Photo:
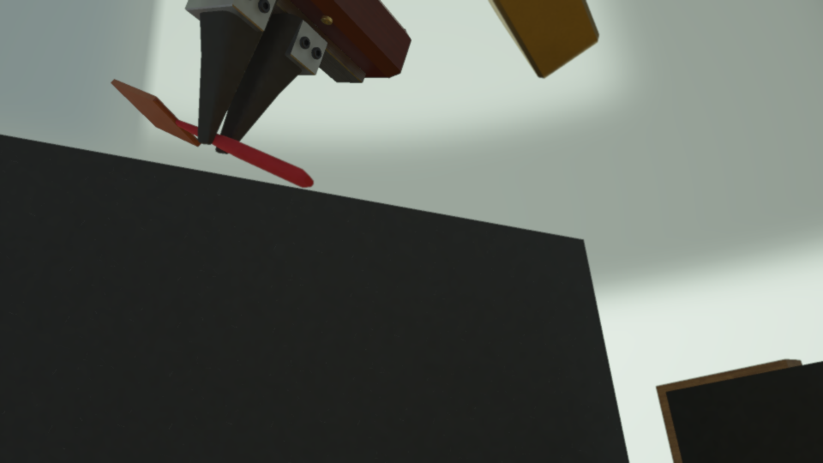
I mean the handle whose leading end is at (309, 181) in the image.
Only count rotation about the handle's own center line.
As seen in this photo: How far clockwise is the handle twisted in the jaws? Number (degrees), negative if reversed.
15.2

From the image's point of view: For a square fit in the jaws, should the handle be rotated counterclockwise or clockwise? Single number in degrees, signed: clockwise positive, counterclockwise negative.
-15.2

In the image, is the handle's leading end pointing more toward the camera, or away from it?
Toward

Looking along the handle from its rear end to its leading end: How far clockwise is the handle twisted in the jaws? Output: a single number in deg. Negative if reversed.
-15.2

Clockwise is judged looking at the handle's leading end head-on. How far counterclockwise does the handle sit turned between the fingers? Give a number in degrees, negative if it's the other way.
-15.2
